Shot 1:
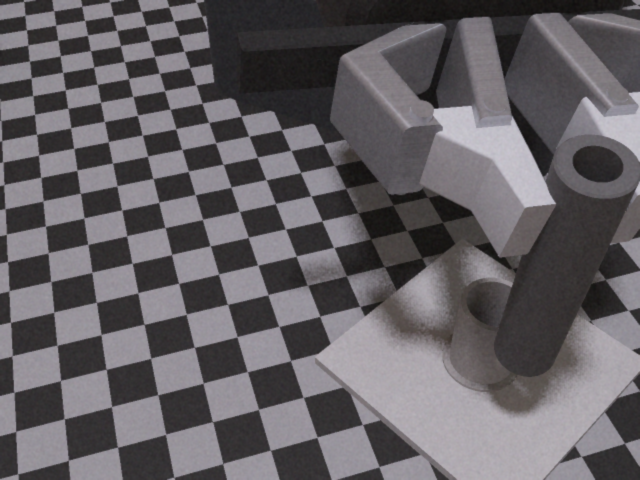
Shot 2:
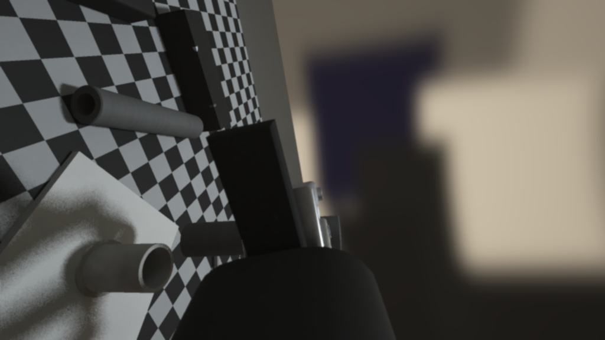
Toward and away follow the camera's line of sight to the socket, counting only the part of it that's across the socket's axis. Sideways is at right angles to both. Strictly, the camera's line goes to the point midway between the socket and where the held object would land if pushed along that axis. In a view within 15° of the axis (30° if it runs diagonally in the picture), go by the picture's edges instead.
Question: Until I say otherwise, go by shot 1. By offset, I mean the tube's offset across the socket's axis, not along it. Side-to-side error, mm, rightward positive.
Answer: 10.3 mm
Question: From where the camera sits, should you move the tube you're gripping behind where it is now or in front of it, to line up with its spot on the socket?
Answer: Behind
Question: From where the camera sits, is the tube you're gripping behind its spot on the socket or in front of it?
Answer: In front
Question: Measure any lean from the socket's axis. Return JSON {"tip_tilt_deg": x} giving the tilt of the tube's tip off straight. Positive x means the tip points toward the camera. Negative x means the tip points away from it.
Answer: {"tip_tilt_deg": -7}
